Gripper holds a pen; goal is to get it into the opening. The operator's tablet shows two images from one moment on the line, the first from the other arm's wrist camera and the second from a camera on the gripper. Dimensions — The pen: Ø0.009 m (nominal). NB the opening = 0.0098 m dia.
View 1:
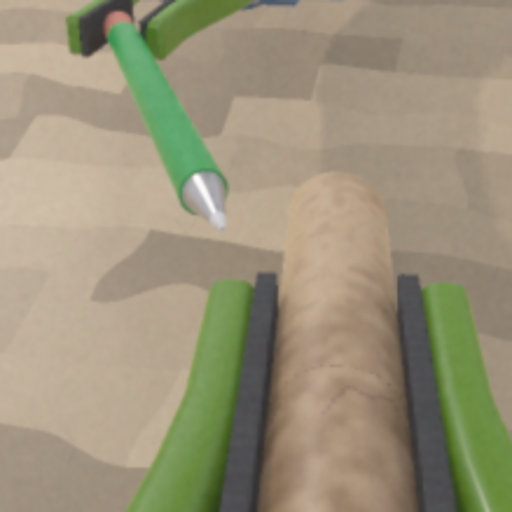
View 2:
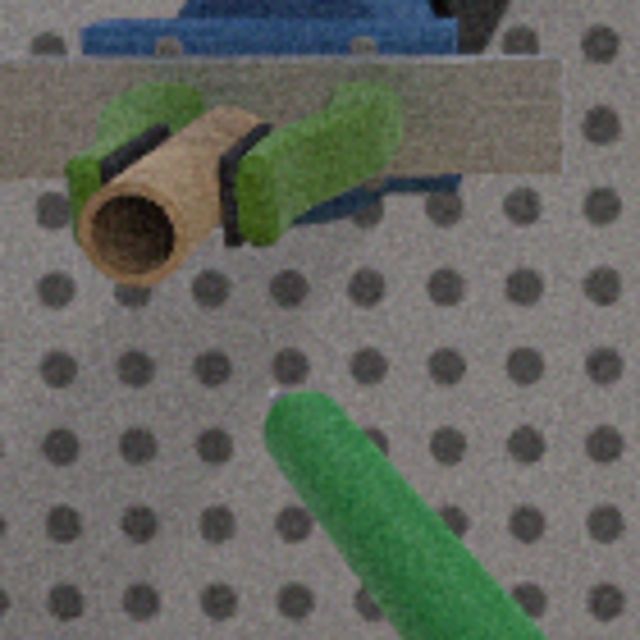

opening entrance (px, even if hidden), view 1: (337, 215)
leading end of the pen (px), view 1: (222, 229)
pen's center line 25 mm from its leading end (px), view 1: (191, 167)
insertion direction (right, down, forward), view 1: [-0.06, 0.30, -0.95]
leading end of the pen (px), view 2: (274, 393)
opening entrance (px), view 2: (133, 234)
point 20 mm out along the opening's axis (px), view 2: (91, 271)
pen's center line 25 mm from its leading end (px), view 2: (331, 464)
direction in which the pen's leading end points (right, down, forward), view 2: [-0.46, -0.33, 0.83]
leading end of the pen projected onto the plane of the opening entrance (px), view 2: (299, 345)
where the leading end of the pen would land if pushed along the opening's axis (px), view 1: (203, 305)

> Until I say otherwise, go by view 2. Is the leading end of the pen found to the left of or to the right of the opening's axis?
right

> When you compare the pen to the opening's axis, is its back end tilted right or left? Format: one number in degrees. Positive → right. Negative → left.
21

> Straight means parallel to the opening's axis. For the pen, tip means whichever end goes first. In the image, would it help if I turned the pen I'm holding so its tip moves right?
Yes

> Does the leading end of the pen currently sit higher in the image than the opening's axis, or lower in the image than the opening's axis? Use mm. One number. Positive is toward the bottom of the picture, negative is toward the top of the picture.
14.2

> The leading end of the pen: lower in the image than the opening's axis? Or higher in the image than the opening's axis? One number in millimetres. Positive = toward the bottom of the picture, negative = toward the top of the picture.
14.2

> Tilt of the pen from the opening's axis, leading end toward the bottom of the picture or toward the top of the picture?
up

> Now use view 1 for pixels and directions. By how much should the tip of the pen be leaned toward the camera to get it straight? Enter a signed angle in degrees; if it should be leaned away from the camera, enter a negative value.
-5°
